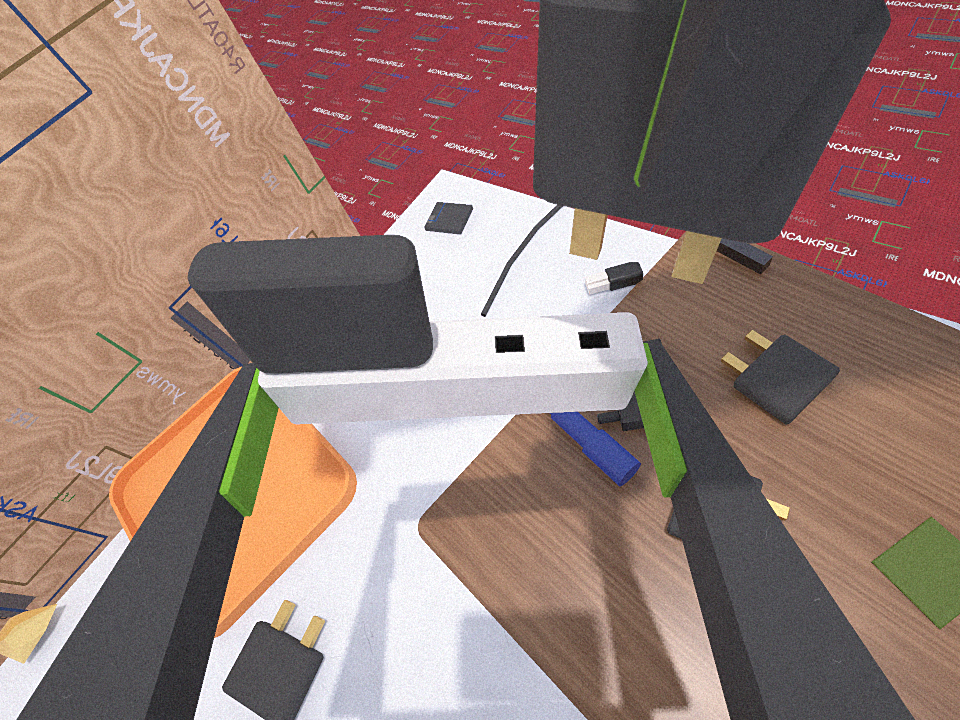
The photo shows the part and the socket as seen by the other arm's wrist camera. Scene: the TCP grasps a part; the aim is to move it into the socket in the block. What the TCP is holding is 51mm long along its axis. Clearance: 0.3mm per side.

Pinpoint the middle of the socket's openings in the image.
[551, 341]
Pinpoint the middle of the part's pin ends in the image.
[635, 263]
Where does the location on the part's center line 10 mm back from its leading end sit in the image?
[644, 227]
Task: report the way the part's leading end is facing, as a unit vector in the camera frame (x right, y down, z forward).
[0.04, 0.60, 0.80]
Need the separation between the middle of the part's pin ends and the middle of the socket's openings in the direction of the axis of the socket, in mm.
28
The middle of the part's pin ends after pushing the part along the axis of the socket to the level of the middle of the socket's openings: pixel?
[610, 335]
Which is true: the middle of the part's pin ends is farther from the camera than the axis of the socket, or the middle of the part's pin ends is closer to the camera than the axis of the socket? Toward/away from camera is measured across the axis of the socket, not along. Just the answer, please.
Farther
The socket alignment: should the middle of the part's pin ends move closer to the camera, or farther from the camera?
Closer
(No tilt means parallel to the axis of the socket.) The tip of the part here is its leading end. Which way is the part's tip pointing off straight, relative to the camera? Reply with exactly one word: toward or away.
toward
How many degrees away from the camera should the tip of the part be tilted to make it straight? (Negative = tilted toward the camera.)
5°
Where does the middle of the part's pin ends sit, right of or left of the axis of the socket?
Right
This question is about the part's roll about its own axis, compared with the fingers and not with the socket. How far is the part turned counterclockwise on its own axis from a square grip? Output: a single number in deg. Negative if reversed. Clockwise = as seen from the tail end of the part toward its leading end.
-24
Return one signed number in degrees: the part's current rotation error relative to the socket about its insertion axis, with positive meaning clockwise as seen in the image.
24
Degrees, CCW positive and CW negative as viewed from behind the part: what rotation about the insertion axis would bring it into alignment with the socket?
24°
